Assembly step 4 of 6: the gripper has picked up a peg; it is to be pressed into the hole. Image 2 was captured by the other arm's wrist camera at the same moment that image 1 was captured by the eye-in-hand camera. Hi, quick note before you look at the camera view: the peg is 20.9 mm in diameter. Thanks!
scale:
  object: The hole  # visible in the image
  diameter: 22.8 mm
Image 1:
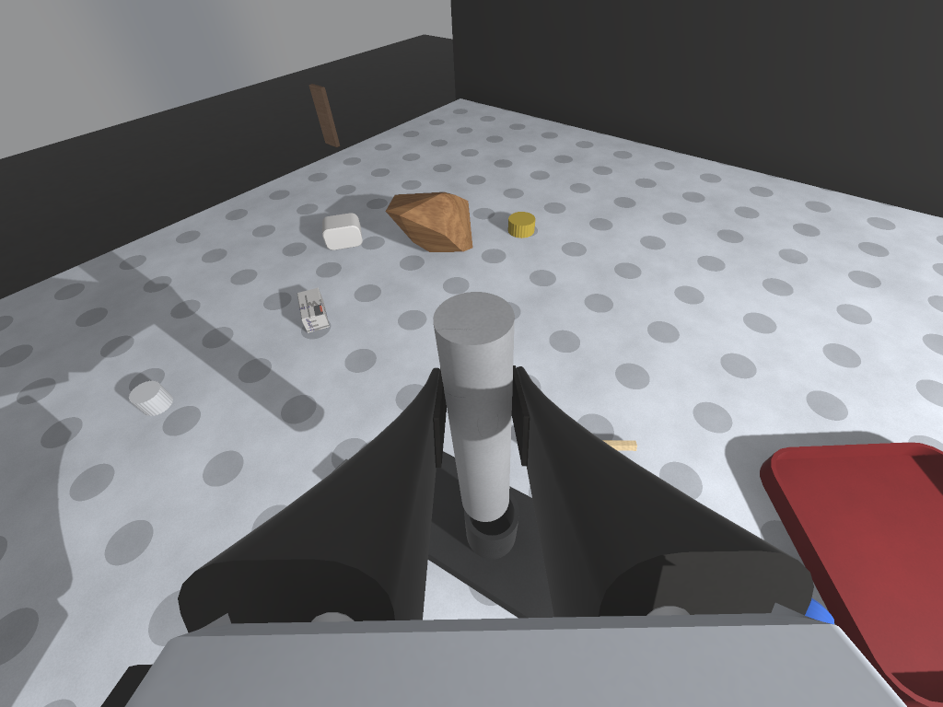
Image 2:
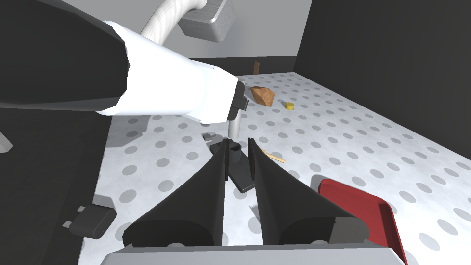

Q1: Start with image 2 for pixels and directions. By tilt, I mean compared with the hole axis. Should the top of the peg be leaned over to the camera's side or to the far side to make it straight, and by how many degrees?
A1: To the camera's side, 3 degrees.

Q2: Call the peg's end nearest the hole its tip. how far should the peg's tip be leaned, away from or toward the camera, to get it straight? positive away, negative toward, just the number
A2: +3°

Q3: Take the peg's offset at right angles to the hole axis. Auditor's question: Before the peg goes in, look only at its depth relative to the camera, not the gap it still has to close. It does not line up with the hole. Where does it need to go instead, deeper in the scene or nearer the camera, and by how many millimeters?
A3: Deeper in the scene, 2.3 mm

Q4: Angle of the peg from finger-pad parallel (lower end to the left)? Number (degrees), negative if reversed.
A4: -3
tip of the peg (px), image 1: [485, 498]
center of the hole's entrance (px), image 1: [491, 511]
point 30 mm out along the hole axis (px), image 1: [492, 486]
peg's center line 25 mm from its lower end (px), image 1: [483, 470]
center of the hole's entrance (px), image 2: [234, 146]
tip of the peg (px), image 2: [233, 136]
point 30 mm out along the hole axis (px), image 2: [235, 134]
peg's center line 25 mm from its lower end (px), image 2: [234, 124]
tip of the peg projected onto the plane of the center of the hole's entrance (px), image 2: [232, 147]
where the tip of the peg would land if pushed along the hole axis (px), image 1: [485, 519]

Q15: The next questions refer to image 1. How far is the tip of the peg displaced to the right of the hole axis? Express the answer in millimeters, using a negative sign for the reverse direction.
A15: -2.9

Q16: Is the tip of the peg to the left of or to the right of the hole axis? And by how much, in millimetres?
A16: left, 2.9 mm
